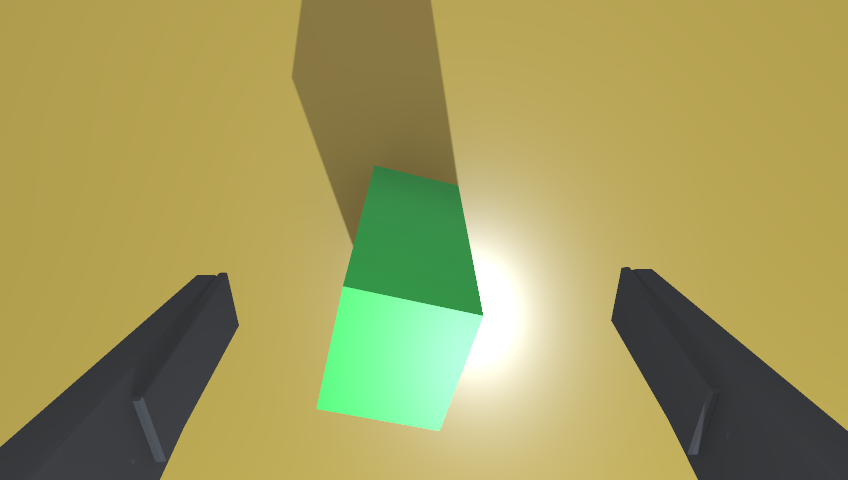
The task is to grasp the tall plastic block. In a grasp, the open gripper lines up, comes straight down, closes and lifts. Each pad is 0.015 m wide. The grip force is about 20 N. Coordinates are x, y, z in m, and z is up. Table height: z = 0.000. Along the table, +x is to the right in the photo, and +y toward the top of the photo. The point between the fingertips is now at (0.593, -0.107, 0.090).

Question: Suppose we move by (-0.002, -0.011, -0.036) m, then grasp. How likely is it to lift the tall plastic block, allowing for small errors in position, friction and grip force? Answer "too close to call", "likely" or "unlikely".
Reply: likely
